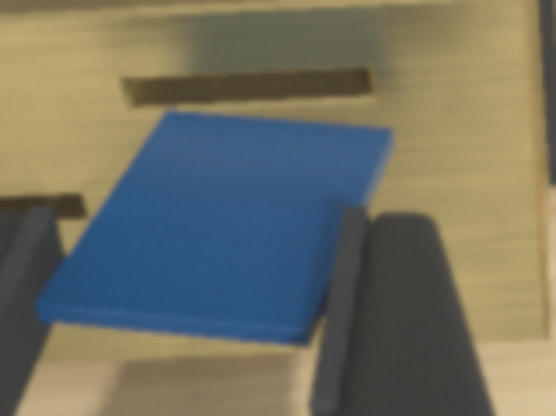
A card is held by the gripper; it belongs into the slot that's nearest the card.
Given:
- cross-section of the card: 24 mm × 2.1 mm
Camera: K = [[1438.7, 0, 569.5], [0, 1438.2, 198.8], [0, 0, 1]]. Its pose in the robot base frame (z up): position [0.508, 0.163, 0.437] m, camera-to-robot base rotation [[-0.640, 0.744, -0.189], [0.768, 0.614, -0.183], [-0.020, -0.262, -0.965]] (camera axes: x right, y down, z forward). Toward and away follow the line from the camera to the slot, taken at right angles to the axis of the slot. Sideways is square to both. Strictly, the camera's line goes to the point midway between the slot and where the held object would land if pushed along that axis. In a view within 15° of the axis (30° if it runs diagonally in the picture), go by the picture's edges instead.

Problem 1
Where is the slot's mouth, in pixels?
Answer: (249, 89)
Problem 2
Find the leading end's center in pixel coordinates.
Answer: (280, 126)
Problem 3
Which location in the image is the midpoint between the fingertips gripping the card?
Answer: (206, 242)
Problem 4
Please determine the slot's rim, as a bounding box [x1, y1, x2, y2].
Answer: [123, 69, 373, 110]
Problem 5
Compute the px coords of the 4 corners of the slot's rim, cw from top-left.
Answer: (123, 81), (368, 69), (373, 98), (131, 110)
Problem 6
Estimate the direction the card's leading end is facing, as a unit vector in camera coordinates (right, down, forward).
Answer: [0.13, -0.57, 0.81]
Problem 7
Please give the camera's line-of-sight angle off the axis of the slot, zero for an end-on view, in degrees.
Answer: 32.7°
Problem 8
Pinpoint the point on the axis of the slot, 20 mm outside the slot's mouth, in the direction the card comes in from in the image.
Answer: (214, 201)
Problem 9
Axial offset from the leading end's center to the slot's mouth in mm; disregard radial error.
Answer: 3.4 mm
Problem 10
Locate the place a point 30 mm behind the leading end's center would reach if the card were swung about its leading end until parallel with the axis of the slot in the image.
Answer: (230, 313)
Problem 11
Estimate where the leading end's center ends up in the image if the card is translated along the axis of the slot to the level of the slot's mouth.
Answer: (285, 109)
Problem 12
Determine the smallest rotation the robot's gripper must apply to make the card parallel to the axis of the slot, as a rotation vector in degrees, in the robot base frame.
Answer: [-4, -3, 7]
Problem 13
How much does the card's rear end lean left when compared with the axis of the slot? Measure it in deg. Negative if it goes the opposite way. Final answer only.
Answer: +8.1
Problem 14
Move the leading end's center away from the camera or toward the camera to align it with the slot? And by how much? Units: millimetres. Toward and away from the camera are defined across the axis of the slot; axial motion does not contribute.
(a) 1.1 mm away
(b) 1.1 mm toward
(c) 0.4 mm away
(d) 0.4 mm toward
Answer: b
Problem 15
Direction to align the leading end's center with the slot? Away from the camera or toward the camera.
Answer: toward
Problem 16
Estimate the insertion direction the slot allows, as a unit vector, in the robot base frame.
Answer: [-0.57, -0.52, -0.64]
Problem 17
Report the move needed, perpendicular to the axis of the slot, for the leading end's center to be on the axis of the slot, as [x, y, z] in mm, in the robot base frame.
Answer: [1.1, -3.6, 2.0]
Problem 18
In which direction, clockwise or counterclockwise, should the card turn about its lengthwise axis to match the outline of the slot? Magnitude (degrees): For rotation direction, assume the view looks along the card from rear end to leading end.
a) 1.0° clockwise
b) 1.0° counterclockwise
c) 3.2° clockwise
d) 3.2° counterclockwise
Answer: d
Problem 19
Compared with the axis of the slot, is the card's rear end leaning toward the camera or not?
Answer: no
